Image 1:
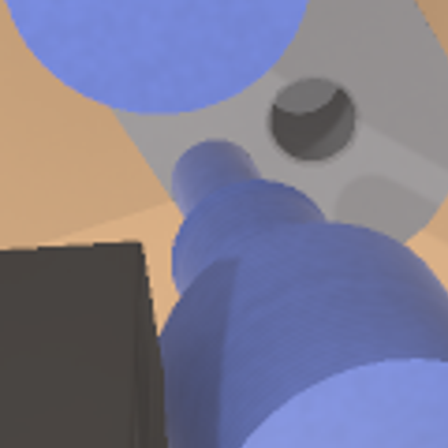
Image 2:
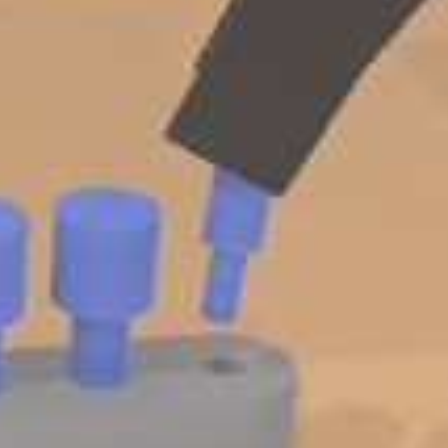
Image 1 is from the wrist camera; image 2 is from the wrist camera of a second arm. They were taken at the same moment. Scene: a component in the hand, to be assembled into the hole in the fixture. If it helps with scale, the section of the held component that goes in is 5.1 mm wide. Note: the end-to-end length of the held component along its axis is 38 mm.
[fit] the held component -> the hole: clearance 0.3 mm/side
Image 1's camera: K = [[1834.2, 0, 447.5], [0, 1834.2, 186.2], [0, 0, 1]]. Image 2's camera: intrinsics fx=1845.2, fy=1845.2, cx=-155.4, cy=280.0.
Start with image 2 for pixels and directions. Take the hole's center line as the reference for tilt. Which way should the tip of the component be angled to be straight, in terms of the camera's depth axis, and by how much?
Away from the camera, 8°
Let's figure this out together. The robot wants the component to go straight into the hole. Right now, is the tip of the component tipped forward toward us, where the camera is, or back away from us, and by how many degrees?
Forward toward us, 8 degrees.
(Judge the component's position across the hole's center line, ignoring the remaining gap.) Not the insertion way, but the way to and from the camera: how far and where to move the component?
6.8 mm farther from the camera
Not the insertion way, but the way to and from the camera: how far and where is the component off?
6.8 mm too close to the camera
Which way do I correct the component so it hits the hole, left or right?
right
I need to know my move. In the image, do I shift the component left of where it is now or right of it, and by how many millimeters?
Right of it, 1.3 mm
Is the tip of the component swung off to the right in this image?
No.
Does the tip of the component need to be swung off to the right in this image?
Yes.
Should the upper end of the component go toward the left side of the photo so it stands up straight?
Yes
